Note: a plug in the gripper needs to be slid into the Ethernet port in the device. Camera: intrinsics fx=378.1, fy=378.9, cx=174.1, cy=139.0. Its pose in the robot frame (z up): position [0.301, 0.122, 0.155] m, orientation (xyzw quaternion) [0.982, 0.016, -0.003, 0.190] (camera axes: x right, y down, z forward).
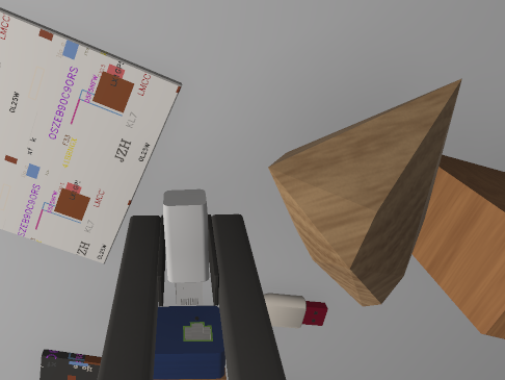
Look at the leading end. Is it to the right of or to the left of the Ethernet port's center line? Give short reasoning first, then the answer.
Leading end at (189,300), Ethernet port at (197,333)
Gap along the axis ≈ 21.4 mm
Pushed straight in, it lands at (190,335)
Its miss has a component of 7.1 px to the left
Scale that way ≈ 2.14 px/mm
Offset = 7.1 / 2.14 = 3.3 mm
=> left

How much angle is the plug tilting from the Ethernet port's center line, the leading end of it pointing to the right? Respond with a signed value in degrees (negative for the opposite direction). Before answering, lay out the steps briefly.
Leading end at (189,300)
50 mm back along its center line: (184,201)
If it were straight, that would be at (186,202)
The difference has a component of 2.0 px to the left
At about 2.52 px/mm, that's 2.0 / 2.52 = 0.8 mm
Its tail end leans asin(0.8 / 50) = 1° that way, so its leading end points to the right
=> 1

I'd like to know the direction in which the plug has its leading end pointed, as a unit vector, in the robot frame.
[0.08, -1.00, 0.03]

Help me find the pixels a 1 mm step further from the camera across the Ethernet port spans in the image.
1.8
